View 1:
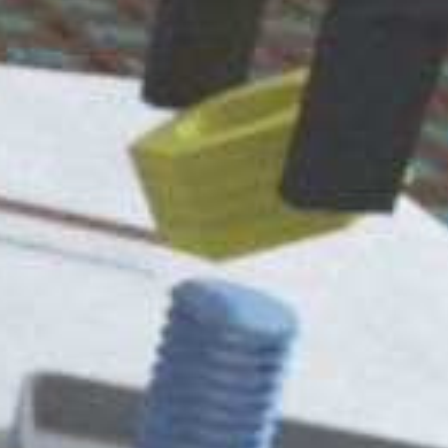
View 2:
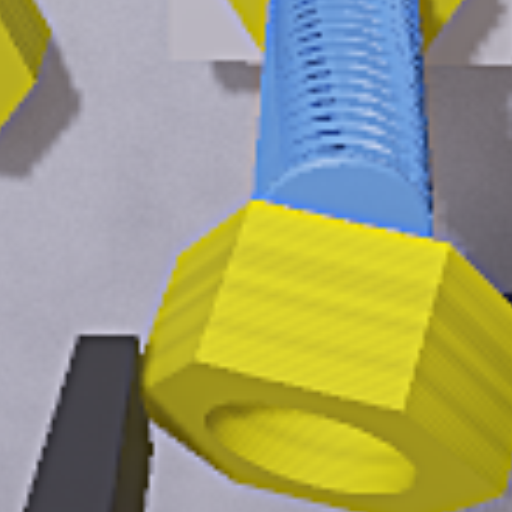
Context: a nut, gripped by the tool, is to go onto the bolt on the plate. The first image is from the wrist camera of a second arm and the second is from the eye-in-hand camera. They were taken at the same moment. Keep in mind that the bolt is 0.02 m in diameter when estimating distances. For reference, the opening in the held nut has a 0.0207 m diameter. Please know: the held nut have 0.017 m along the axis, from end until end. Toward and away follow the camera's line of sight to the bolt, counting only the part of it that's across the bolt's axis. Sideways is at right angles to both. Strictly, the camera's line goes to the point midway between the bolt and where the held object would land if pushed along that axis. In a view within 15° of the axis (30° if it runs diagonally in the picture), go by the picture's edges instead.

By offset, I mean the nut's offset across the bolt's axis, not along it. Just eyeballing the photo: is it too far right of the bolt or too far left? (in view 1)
It's too far right.
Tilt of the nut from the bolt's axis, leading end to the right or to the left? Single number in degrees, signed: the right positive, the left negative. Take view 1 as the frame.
32
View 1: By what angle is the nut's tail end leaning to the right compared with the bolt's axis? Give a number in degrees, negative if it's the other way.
-32
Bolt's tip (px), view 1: (236, 302)
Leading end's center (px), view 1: (285, 215)
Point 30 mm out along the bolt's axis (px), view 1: (284, 115)
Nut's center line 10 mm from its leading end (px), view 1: (262, 153)
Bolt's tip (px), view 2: (342, 234)
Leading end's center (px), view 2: (358, 295)
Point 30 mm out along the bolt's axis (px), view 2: (342, 420)
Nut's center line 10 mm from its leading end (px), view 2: (330, 385)
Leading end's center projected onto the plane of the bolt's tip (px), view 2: (357, 209)
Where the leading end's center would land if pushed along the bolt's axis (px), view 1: (261, 307)
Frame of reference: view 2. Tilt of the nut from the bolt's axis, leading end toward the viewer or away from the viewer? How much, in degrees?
Toward, 28 degrees
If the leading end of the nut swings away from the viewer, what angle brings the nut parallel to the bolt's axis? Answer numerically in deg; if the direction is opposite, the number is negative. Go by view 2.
28
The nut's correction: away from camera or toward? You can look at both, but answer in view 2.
Away from the camera.
